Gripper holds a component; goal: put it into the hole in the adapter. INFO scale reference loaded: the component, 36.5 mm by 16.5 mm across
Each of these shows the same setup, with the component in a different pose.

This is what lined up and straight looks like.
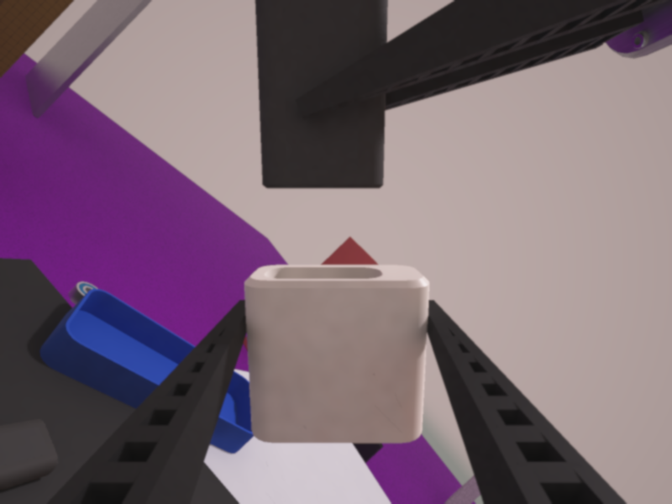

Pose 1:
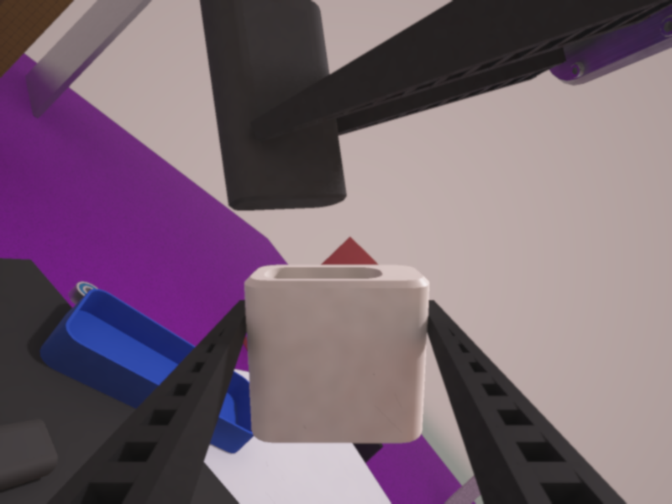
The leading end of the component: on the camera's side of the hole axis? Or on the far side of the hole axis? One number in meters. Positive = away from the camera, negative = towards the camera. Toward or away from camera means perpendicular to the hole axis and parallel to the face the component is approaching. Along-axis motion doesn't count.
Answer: -0.001
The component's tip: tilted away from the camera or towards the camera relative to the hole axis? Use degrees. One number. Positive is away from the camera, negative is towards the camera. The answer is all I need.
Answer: -12
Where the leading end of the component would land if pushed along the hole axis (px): [292, 274]

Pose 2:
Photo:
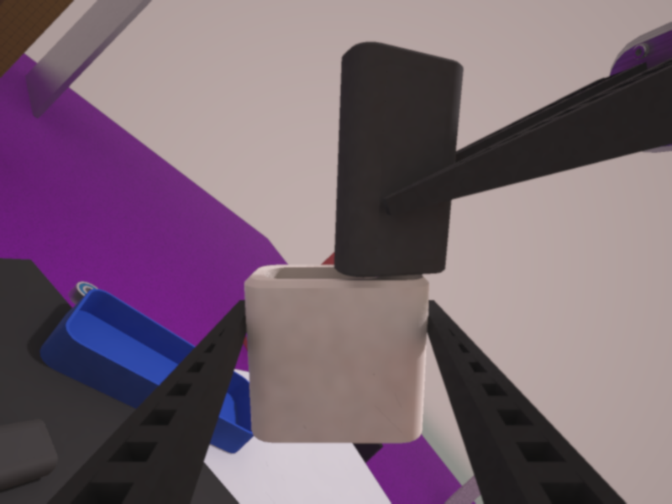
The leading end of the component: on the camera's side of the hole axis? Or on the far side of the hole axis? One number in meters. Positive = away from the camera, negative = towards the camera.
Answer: 0.000
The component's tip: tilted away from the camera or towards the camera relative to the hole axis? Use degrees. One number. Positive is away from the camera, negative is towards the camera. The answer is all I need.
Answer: -1
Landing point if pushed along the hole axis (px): [390, 273]

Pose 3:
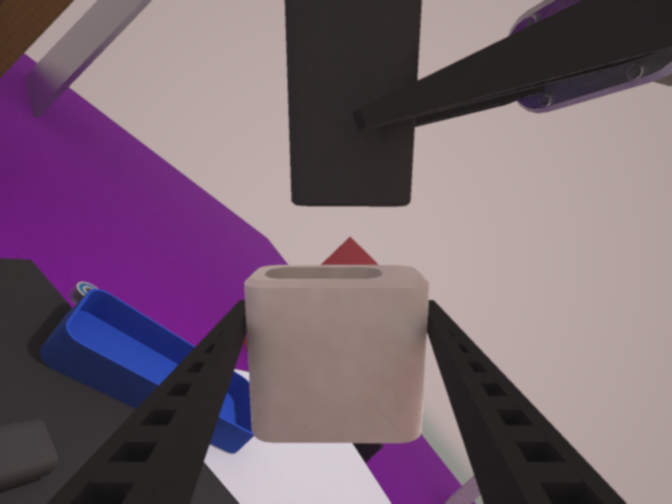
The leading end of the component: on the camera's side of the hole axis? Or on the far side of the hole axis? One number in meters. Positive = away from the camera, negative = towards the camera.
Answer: 0.000
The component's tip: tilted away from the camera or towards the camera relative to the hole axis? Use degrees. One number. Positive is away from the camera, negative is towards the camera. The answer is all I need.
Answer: 5
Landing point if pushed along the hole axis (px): [350, 272]

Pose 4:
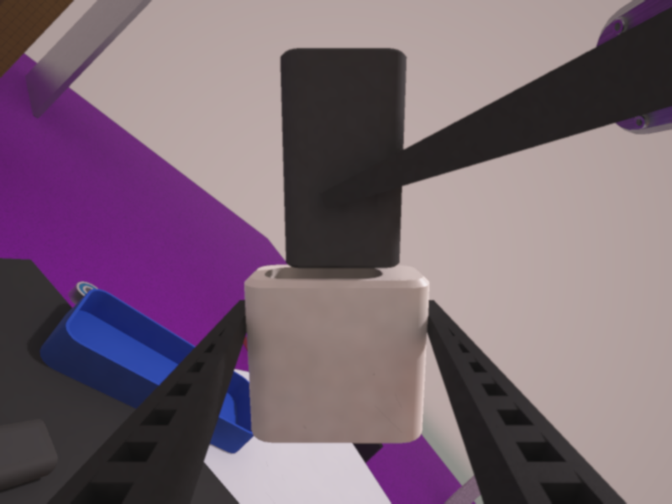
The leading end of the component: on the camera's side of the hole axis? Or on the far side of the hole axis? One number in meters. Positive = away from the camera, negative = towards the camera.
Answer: 0.002
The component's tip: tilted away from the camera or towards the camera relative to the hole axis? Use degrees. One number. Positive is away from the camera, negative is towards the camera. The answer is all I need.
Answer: 0
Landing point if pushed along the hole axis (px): [342, 271]

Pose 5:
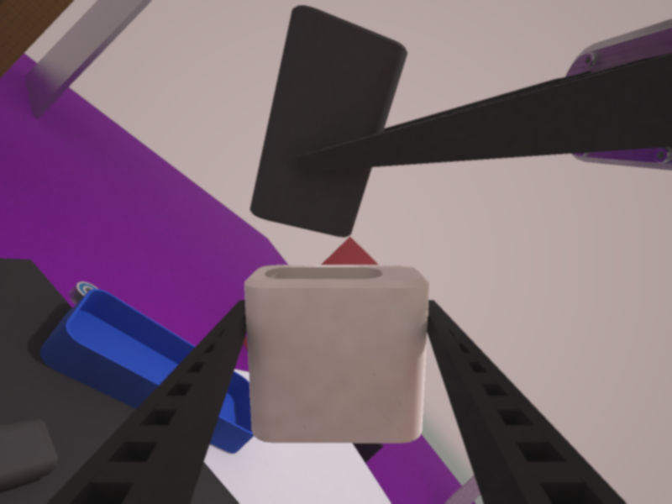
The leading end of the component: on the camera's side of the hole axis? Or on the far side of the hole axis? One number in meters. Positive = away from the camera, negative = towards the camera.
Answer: 0.016
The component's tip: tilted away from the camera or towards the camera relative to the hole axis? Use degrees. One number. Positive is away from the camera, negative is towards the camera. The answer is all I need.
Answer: 9
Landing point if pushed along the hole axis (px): [301, 263]

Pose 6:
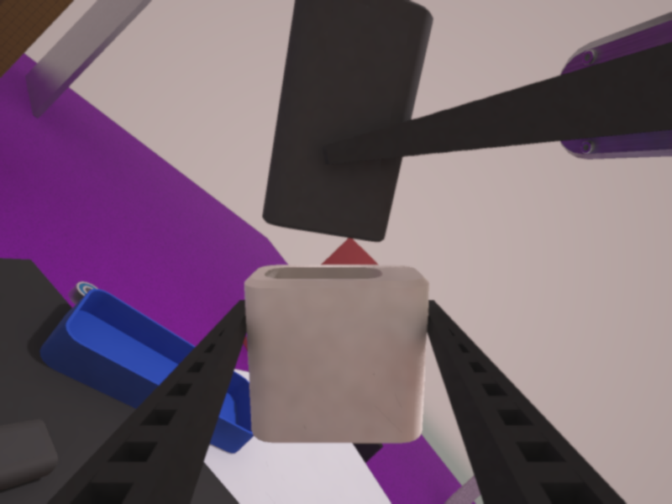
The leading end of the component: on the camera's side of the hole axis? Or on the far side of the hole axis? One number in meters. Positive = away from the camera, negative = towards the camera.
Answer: -0.006
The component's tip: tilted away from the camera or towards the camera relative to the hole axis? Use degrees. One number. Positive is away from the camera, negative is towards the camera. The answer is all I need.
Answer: 1
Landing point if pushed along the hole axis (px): [324, 277]

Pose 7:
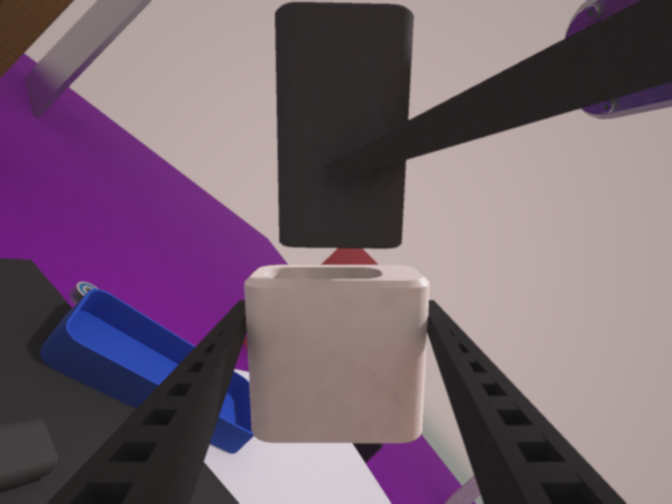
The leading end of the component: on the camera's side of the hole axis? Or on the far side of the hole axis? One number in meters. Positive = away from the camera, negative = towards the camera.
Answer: -0.005
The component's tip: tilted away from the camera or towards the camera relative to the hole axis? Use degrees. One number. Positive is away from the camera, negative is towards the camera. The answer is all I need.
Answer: 1
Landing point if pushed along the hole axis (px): [340, 276]
